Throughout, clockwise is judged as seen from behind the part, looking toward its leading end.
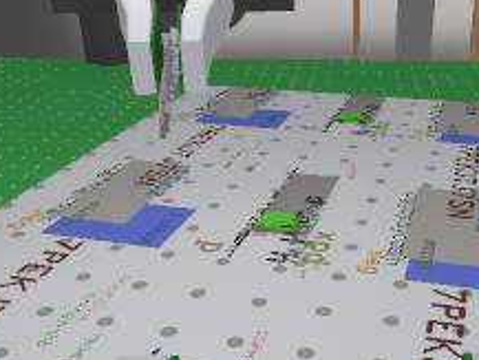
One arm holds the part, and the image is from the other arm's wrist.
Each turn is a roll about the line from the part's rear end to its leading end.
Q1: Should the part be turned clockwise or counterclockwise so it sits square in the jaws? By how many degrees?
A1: clockwise, 16°

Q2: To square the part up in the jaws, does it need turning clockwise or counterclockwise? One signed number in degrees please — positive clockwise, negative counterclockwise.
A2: 16
